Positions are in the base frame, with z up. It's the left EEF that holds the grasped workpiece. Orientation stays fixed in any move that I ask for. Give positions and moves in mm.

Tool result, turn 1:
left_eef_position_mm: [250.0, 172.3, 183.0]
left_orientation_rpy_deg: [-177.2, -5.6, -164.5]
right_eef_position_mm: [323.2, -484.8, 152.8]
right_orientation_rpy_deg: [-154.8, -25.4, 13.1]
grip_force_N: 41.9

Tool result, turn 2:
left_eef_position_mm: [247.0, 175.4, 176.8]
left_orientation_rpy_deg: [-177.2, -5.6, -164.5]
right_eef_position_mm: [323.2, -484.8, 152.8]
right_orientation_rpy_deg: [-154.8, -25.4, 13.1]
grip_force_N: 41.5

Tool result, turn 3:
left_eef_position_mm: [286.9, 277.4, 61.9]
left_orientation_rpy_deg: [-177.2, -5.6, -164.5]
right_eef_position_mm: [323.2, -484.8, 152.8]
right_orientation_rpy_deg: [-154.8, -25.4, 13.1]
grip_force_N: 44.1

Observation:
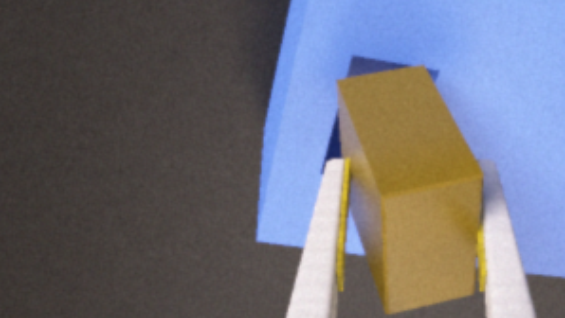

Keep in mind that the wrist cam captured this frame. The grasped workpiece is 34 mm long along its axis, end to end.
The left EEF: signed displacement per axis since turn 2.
[39.9, 102.0, -114.9]
